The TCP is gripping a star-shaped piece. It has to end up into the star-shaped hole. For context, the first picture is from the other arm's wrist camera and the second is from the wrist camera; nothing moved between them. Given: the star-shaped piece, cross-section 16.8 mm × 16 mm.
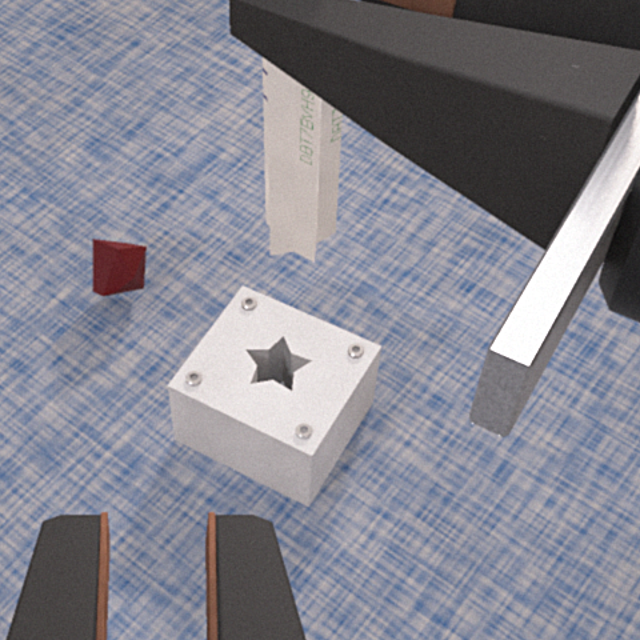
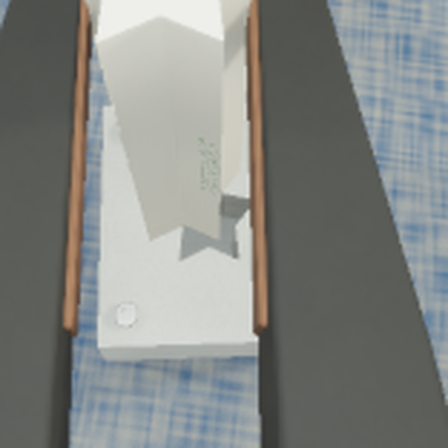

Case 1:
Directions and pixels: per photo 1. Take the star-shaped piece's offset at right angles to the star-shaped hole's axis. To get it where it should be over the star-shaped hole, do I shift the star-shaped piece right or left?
left

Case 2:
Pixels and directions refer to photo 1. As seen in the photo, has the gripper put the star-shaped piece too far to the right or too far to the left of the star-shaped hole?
It has put it too far to the right.

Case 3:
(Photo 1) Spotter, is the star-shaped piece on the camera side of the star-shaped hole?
Yes
